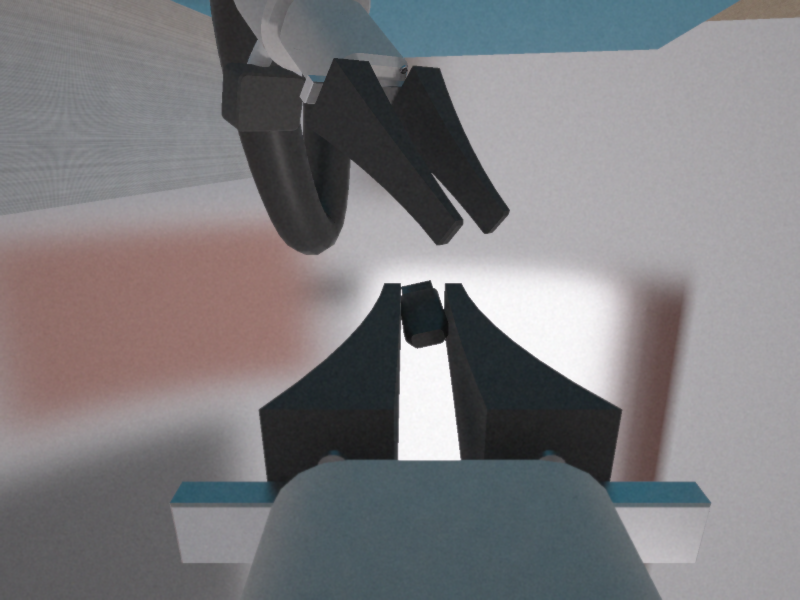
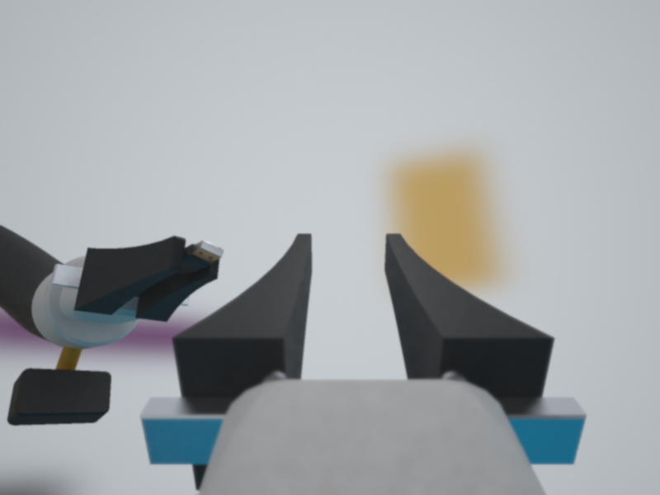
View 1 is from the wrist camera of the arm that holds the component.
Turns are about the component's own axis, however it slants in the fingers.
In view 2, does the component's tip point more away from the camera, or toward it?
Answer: toward
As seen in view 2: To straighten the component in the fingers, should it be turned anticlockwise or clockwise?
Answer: anticlockwise
